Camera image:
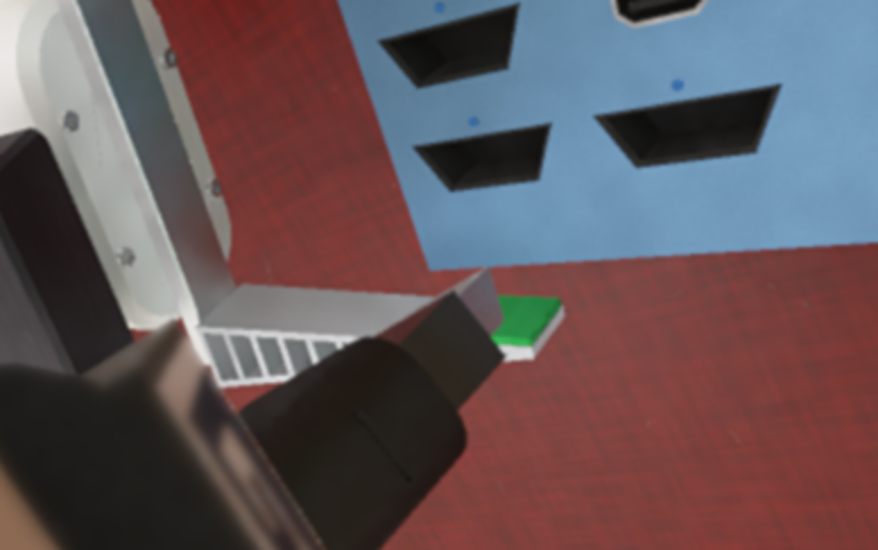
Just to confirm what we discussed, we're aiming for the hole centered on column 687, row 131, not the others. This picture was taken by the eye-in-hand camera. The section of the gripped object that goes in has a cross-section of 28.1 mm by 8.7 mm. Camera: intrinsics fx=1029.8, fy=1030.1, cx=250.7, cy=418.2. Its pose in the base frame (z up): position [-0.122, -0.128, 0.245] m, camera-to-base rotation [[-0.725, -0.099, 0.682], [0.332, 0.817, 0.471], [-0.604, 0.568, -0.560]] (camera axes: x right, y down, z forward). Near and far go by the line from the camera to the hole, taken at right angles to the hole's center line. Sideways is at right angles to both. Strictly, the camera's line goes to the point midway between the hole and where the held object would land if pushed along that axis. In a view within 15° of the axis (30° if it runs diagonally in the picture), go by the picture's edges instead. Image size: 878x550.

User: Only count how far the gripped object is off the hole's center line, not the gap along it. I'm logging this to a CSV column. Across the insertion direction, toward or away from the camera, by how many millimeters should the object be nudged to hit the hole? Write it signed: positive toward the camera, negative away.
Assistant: 20

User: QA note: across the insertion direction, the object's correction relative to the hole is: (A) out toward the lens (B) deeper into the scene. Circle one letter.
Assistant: A

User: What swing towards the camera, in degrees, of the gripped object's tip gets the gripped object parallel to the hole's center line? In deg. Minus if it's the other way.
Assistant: -5

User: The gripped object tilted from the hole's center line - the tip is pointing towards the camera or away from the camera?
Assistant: Towards

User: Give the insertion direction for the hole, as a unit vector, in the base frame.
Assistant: [0.00, 0.00, -1.00]

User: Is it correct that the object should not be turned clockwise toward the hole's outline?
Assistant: No

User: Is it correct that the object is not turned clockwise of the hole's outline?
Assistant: Yes

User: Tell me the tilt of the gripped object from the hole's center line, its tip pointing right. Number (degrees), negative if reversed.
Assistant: 0

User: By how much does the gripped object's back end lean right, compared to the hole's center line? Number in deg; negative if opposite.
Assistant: 0

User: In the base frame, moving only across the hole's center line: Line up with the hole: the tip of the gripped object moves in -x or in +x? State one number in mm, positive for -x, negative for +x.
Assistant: 20

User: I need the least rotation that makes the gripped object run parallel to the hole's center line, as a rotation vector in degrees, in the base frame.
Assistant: [3, -4, 0]

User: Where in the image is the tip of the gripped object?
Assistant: [451, 317]

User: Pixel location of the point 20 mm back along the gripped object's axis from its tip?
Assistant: [379, 390]

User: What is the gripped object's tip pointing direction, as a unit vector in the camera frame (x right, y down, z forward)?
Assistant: [0.63, -0.60, 0.49]

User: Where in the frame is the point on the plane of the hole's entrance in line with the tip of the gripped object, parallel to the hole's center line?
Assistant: [583, 179]
